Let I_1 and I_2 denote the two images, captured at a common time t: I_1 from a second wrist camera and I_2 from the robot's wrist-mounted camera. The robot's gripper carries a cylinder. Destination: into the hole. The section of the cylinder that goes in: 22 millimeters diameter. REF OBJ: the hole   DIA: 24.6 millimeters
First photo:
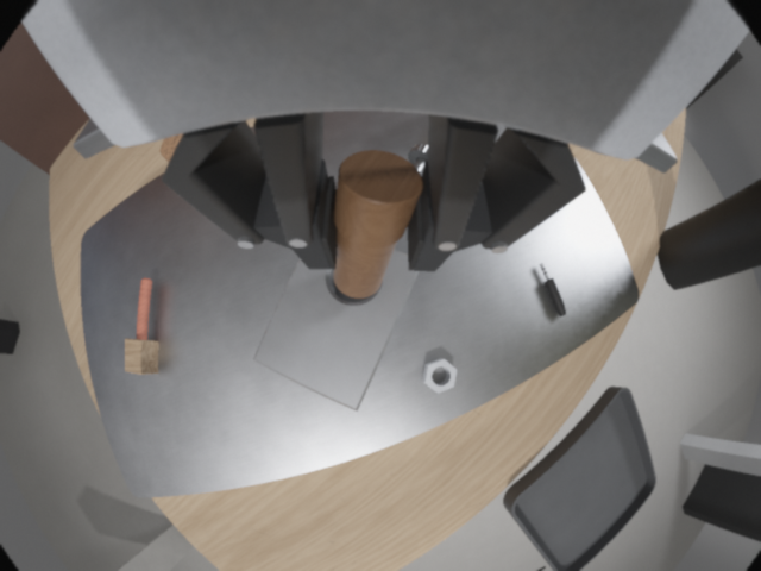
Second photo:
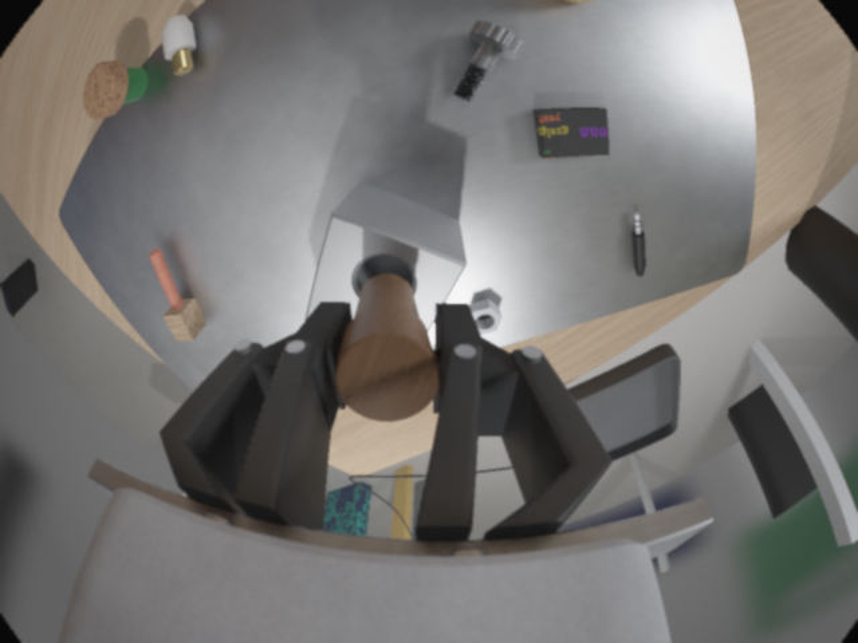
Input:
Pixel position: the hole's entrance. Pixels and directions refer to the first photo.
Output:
(354,276)
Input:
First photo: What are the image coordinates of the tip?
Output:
(358,276)
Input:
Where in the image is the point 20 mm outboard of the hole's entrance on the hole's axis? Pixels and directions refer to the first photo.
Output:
(351,265)
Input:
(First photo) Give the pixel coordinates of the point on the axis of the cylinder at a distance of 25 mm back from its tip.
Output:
(365,243)
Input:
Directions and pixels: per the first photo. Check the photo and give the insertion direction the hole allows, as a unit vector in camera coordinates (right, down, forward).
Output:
[-0.04, 0.17, 0.98]
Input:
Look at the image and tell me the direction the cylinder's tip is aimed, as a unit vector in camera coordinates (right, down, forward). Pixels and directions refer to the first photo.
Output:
[-0.18, 0.43, 0.89]
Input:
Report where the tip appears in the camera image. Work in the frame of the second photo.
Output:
(386,300)
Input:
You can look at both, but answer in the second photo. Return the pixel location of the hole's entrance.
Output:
(383,283)
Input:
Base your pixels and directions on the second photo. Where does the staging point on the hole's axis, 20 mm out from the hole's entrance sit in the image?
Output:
(376,311)
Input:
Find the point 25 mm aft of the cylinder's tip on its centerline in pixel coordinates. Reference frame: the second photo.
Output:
(386,325)
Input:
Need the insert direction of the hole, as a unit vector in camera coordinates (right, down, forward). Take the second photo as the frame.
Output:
[0.02, -0.65, 0.76]
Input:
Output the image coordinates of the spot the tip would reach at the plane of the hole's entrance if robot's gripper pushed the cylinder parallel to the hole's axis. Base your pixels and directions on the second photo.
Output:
(389,287)
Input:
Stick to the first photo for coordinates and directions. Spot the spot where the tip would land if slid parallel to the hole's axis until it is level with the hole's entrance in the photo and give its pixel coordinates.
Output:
(358,281)
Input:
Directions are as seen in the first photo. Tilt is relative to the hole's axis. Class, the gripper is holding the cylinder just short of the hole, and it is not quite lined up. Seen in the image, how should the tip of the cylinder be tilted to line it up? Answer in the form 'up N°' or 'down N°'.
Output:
up 16°
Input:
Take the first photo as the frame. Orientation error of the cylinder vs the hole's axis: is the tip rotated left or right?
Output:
left
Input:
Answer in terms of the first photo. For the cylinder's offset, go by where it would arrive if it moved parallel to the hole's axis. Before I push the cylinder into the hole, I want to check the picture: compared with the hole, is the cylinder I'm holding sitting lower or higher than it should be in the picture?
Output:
lower
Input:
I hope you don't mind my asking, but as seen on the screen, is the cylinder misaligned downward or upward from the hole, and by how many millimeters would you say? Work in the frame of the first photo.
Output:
Downward, 2 mm
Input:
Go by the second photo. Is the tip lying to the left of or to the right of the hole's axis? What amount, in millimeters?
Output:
3 mm right
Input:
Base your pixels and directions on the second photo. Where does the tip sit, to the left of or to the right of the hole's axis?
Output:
right
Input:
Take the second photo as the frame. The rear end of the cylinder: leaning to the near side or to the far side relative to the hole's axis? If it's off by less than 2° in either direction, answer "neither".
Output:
near side
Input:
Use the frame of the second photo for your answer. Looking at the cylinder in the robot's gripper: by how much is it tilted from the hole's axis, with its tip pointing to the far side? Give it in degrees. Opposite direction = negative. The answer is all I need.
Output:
17
